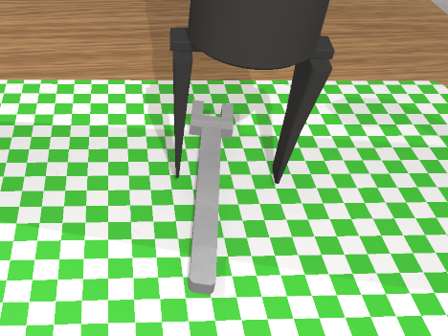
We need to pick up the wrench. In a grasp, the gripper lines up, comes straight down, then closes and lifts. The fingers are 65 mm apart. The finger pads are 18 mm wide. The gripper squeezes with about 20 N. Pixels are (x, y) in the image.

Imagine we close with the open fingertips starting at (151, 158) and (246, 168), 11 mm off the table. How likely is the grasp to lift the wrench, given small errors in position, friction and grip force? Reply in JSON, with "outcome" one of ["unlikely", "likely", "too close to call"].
{"outcome": "unlikely"}
